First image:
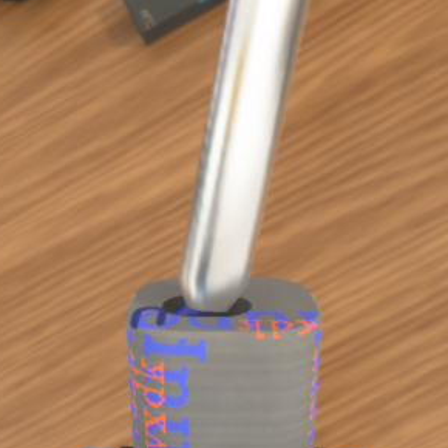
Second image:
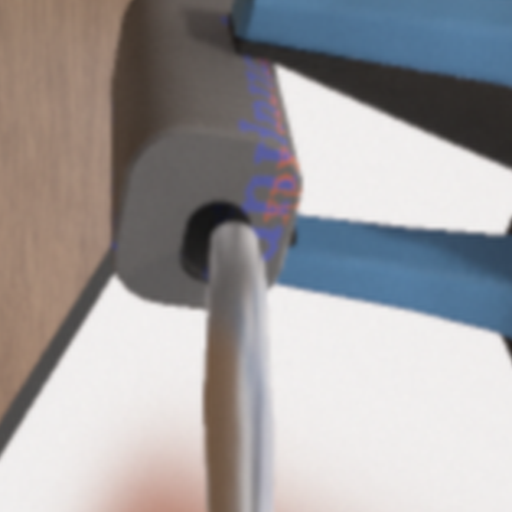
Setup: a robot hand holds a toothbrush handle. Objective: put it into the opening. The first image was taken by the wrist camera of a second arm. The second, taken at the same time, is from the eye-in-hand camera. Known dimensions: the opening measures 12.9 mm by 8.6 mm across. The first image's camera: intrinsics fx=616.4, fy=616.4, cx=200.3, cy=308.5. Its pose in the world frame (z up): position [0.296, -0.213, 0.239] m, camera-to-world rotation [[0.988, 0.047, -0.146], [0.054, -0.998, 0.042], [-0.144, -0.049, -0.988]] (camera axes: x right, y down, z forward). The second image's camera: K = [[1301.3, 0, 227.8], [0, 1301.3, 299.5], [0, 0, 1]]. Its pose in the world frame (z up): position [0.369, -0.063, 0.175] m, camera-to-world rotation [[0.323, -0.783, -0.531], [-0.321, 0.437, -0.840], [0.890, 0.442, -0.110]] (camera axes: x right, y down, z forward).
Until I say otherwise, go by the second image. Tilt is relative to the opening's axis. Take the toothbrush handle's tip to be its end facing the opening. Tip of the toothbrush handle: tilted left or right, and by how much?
Right by 3°
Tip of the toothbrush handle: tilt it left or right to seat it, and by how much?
Left by 3°
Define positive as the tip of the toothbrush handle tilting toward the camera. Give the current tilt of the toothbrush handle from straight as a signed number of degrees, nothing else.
-13
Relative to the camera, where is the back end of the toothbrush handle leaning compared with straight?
Toward the camera
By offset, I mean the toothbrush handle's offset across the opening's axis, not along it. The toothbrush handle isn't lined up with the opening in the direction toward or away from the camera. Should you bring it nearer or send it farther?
Nearer
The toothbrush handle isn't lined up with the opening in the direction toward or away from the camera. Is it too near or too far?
Too far
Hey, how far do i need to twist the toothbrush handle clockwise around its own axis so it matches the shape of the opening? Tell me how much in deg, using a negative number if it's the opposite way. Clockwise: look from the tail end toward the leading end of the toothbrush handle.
27
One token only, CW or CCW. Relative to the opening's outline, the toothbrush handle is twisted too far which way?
CCW
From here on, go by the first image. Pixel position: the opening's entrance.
[206, 305]
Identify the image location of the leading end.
[207, 307]
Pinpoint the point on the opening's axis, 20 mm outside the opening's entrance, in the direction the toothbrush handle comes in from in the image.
[205, 163]
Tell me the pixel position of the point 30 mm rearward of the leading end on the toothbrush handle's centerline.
[252, 81]
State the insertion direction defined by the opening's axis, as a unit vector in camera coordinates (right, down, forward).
[0.01, 0.93, 0.37]
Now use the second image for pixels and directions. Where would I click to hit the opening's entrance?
[215, 242]
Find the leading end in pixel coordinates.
[238, 248]
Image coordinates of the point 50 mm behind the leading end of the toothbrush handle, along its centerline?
[239, 435]
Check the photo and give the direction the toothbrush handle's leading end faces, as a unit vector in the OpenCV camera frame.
[0.01, -0.39, 0.92]
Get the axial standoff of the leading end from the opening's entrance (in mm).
0.9 mm
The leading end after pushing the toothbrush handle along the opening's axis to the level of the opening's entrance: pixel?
[237, 245]
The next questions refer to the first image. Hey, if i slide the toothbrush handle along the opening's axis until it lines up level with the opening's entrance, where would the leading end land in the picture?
[207, 313]
